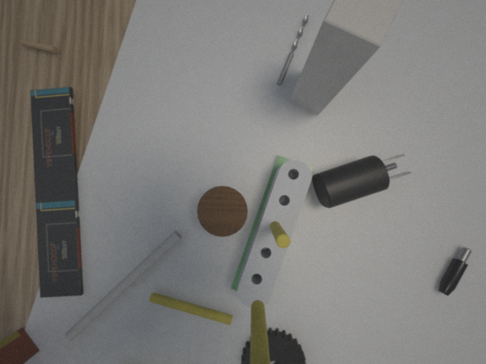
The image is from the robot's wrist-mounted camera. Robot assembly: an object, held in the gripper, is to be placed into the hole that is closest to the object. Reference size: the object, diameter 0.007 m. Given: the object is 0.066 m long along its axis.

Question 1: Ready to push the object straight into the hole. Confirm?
Yes. It's lined up and straight, so guide it straight in.
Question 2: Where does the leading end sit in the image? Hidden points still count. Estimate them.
(257, 306)
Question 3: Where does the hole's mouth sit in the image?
(256, 279)
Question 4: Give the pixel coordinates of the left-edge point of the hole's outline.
(251, 279)
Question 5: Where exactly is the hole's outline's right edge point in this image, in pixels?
(262, 278)
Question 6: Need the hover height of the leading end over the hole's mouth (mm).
36.6 mm
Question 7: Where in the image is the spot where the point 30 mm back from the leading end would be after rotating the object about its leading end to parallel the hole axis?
(259, 345)
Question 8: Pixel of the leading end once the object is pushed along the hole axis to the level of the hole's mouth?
(256, 279)
